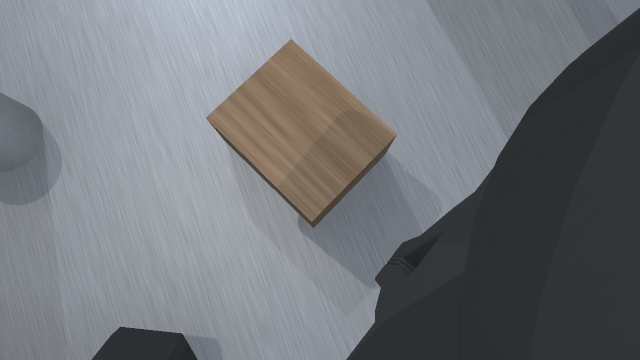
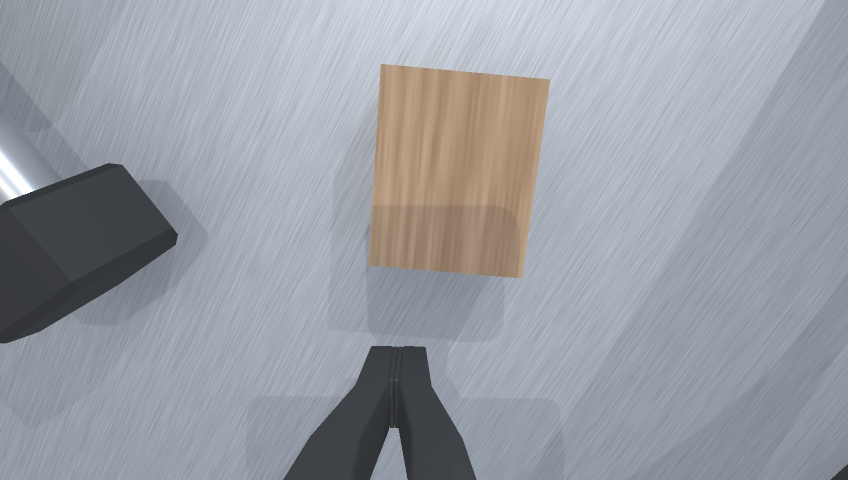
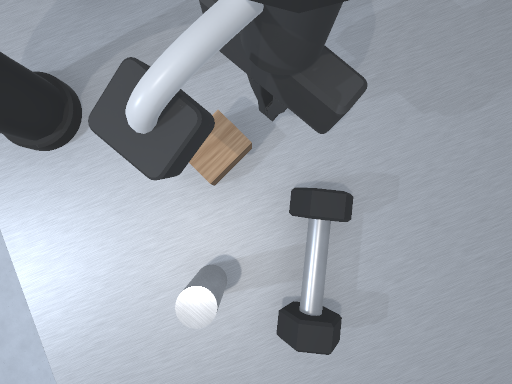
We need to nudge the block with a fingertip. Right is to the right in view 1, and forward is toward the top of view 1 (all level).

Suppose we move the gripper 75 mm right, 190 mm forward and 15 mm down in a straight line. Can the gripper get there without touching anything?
Yes.
